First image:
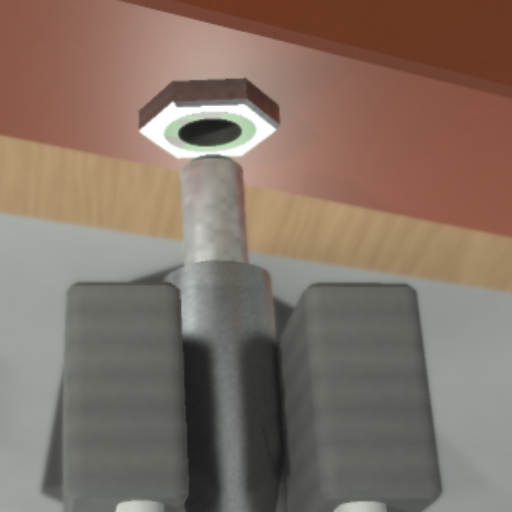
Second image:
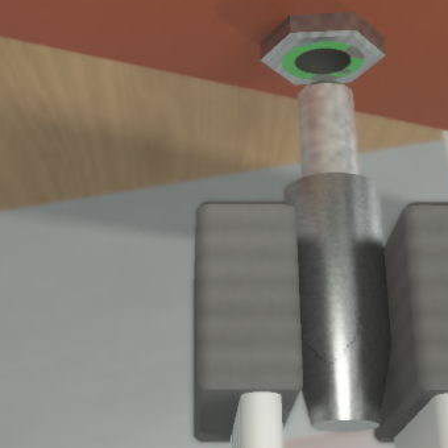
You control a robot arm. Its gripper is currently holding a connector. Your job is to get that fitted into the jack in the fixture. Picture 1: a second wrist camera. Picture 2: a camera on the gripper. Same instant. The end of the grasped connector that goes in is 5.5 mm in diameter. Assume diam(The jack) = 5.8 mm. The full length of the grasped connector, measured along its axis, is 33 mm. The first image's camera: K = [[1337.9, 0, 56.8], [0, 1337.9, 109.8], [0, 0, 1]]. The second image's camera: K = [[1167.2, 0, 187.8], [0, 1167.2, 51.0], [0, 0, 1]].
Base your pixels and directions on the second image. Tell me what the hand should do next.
It's lined up and straight, so slide it straight in.
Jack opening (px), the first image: (209, 132)
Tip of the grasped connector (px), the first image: (211, 163)
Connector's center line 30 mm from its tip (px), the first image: (230, 509)
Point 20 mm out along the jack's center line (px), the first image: (221, 348)
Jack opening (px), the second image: (322, 61)
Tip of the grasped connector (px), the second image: (324, 88)
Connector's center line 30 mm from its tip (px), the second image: (343, 392)
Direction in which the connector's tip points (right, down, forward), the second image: [0.00, -0.88, 0.48]
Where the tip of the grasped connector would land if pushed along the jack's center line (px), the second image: (323, 61)
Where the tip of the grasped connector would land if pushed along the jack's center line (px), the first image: (209, 132)
